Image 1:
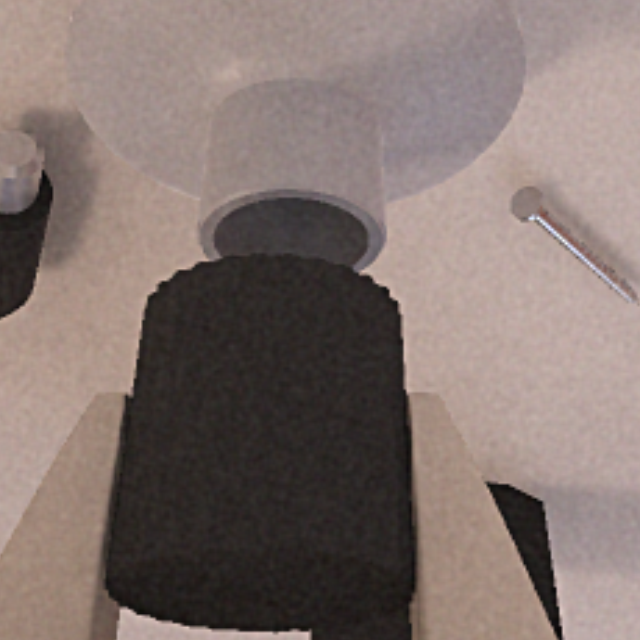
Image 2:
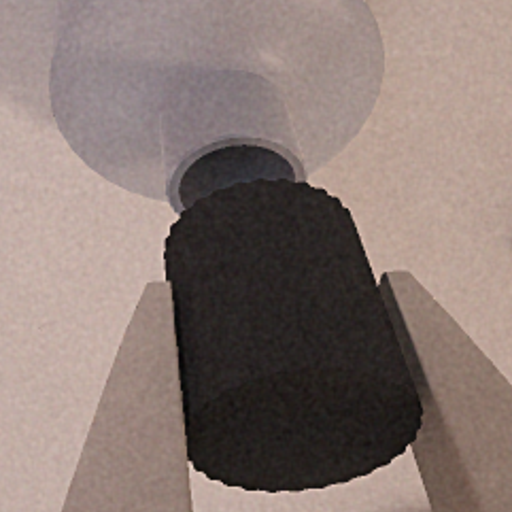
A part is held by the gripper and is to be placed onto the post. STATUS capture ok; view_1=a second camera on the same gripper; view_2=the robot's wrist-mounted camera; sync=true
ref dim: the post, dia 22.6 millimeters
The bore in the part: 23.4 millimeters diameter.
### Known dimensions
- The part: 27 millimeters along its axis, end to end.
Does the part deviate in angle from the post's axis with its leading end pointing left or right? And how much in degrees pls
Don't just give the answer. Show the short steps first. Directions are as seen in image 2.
Leading end at (259, 246)
20 mm back along its center line: (288, 378)
If it were straight, that would be at (288, 378)
The difference has a component of 0.0 px right
At about 8.11 px/mm, that's 0.0 / 8.11 = 0.0 mm
Its back end leans asin(0.0 / 20) = 0° that way
So: 0°

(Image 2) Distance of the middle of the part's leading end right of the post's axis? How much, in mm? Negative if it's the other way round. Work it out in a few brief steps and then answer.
Leading end at (259, 246), post at (237, 187)
Gap along the axis ≈ 10.5 mm
Pushed straight on, it lands at (247, 191)
Its miss has a component of 9.0 px right
Scale that way ≈ 6.34 px/mm
Offset = 9.0 / 6.34 = 1.4 mm
So: 1.4

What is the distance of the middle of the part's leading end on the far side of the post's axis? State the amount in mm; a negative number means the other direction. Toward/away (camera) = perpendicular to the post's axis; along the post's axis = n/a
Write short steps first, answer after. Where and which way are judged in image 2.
Image 2: leading end at (259, 246), post at (237, 187)
Image 1: leading end at (273, 319), post at (291, 241)
Let g be the gap along the axis, d the offset away from image 2's camera, and s the offset to the right in image 2
s ≈ 1.4 mm
In image 2 it looks 8.7 mm out along the axis: 0.75 g + 0.67 d - 0.01 s = 8.7
In image 1 it looks 8.4 mm out along the axis: 0.85 g - 0.5 d + 0.13 s = 8.4
Solving: g = 10.4 mm, d = 1.3 mm
So: 1.3

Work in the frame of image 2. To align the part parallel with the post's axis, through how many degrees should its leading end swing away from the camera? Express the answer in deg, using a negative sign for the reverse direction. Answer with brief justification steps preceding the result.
If it were straight, the part would be seen about 53° from end-on
It's seen about 53° from end-on
Its back end leans 53 - 53 = 0°
So: 0

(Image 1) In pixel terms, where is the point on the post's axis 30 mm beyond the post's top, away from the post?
(282, 513)

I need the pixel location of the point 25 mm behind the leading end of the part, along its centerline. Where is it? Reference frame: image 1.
(262, 572)

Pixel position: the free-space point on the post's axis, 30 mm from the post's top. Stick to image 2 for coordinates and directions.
(275, 371)

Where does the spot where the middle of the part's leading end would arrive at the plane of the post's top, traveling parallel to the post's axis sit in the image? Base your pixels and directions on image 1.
(277, 237)

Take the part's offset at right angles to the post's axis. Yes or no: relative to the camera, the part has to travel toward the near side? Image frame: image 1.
No

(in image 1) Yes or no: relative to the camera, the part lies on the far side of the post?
No
